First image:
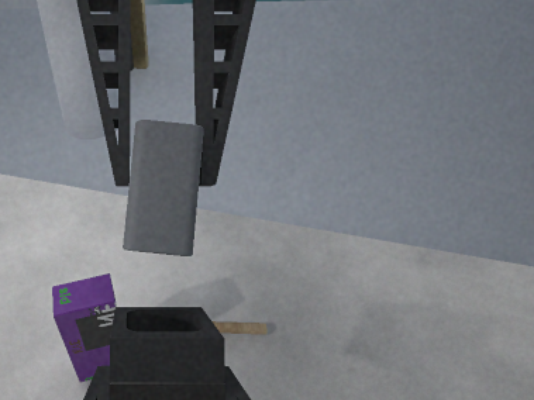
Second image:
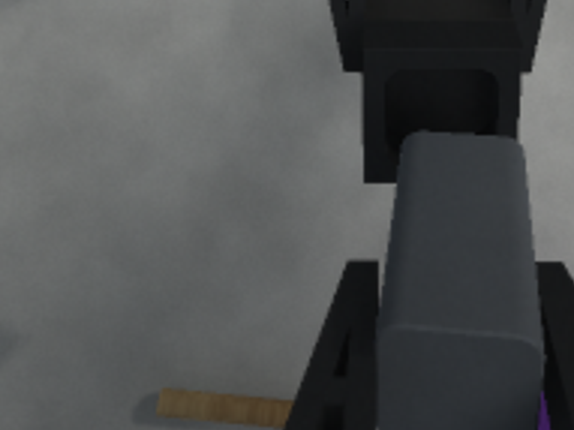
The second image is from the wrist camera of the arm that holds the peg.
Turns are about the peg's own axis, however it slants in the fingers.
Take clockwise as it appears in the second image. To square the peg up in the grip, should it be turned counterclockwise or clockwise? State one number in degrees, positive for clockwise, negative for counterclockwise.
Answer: 0
